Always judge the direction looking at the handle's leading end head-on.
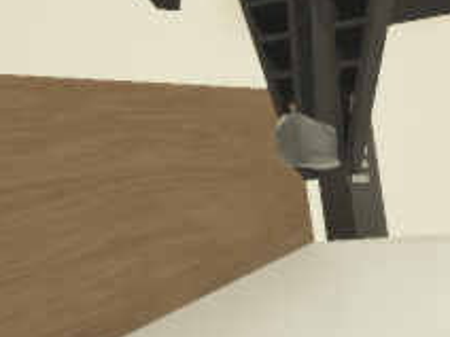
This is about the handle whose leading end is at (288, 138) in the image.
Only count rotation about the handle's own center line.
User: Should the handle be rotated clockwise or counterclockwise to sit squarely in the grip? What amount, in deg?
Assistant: counterclockwise, 6.0°

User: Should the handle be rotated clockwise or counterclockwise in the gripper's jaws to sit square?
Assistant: counterclockwise
